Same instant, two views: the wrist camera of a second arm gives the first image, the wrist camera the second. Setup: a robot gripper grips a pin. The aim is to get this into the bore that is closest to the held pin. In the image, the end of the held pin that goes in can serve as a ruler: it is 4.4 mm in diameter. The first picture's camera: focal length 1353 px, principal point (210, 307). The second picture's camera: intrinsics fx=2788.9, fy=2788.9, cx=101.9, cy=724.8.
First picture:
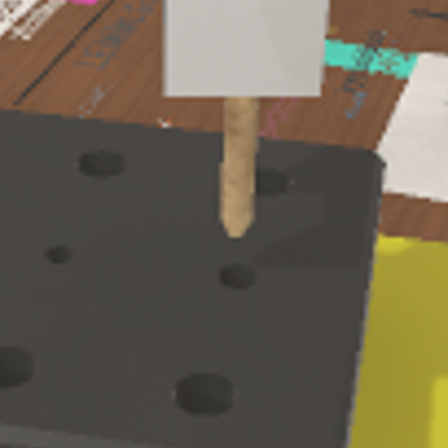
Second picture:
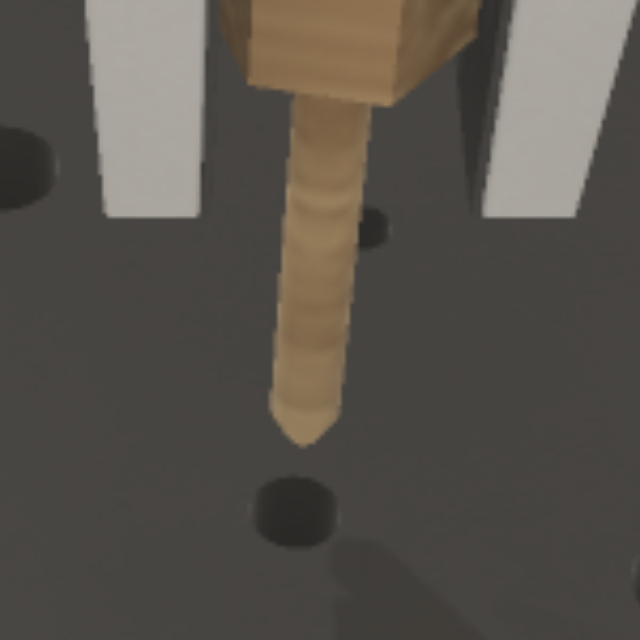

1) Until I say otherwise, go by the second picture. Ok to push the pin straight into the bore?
Yes. It's lined up and straight, so push it straight in.
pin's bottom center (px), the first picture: (235, 233)
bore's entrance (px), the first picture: (238, 276)
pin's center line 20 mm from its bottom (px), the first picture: (241, 109)
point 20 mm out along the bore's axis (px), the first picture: (243, 157)
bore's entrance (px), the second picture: (295, 512)
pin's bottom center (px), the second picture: (302, 433)
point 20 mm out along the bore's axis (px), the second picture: (315, 308)
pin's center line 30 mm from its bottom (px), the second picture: (333, 89)
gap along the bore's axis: 7 mm
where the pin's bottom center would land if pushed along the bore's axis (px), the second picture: (295, 505)
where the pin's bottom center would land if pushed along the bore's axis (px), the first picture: (234, 276)
